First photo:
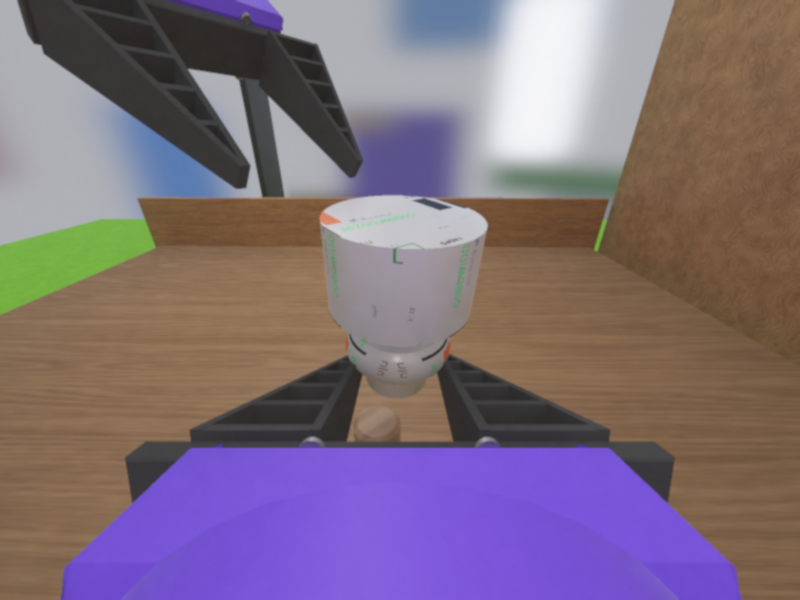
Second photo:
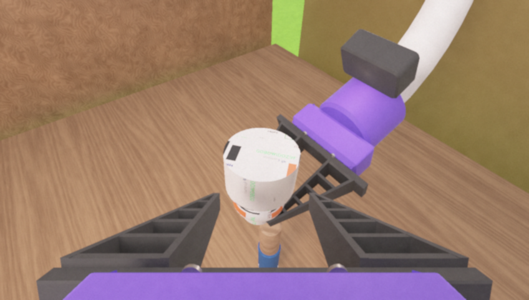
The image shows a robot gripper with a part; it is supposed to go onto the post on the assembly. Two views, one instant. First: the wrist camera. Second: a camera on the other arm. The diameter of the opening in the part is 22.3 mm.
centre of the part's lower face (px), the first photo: (396, 374)
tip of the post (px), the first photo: (376, 420)
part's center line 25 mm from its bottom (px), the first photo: (398, 331)
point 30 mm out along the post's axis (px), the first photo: (374, 369)
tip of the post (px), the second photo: (270, 224)
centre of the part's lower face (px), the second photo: (258, 211)
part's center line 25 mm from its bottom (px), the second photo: (259, 194)
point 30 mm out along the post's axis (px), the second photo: (271, 208)
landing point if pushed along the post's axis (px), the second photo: (258, 221)
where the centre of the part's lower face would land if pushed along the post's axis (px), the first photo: (396, 407)
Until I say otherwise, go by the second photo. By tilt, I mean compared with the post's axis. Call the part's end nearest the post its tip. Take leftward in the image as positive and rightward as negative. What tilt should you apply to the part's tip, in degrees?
-3°
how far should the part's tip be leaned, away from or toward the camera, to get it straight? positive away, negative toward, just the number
+5°
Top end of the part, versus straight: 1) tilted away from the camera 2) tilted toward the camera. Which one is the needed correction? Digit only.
2
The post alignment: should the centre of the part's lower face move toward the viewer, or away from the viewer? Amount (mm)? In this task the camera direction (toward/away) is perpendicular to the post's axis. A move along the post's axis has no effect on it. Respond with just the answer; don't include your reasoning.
toward, 2.0 mm
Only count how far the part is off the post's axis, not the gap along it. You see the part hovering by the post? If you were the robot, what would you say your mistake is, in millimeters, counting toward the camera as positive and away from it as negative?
-2.0 mm
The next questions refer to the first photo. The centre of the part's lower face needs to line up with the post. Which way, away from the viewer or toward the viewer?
toward
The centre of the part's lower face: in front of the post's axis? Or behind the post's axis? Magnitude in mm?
behind, 7.5 mm
